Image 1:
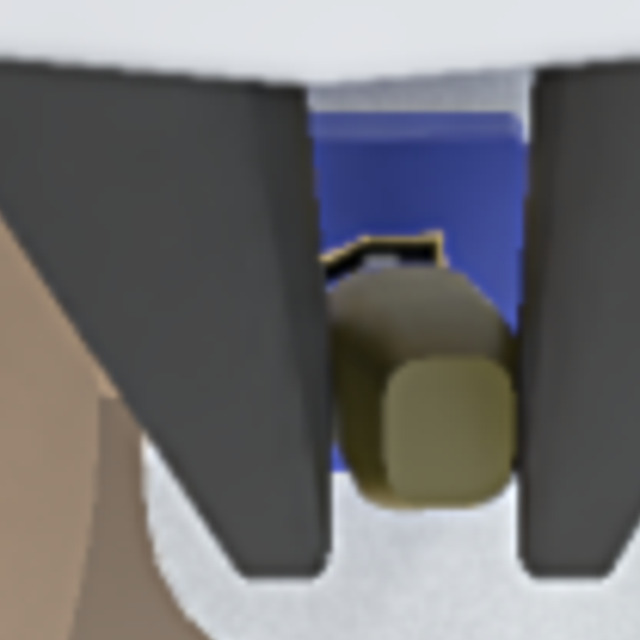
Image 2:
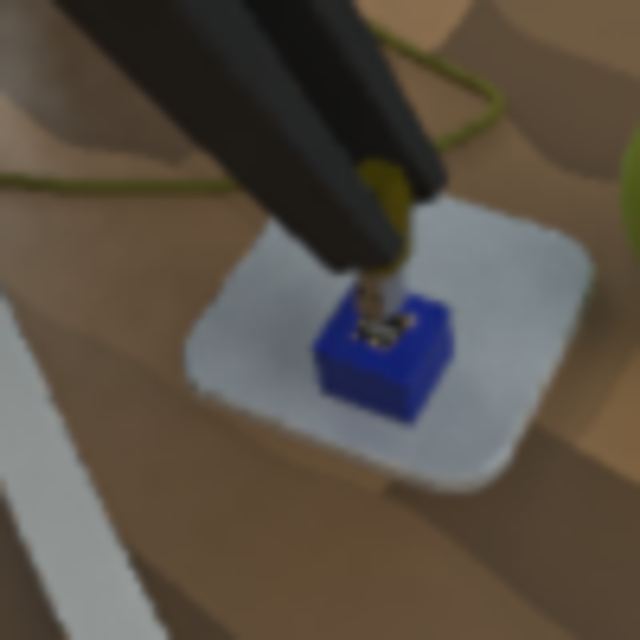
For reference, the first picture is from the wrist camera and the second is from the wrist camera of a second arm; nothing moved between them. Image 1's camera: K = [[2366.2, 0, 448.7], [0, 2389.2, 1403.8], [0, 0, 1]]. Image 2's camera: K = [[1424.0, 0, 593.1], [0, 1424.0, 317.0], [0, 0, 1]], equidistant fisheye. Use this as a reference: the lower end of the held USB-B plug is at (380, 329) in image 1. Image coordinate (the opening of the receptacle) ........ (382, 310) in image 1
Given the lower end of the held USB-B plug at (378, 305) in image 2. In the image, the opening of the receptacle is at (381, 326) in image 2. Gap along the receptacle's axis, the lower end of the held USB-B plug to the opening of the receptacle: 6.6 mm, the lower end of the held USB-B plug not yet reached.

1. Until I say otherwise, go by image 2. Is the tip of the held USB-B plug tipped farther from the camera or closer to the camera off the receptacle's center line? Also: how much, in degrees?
closer, 7°
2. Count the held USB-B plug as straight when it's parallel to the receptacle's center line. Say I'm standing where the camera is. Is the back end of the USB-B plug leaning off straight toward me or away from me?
Away
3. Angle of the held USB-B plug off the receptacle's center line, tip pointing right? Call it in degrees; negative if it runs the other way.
-5
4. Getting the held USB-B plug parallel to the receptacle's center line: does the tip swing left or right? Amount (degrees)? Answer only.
right, 5°
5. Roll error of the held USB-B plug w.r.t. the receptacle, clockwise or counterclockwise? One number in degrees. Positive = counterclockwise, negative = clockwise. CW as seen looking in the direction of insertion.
-1
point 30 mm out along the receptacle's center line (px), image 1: (369, 403)
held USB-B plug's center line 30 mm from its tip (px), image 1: (446, 428)
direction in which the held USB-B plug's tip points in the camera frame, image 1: [-0.15, -0.55, 0.82]
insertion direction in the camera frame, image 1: [0.00, -0.56, 0.83]
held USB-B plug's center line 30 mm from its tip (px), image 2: (377, 180)
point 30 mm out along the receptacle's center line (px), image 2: (367, 222)
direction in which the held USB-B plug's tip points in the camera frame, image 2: [-0.09, 0.72, 0.69]
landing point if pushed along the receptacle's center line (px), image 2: (381, 327)
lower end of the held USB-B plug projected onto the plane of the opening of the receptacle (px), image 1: (382, 311)
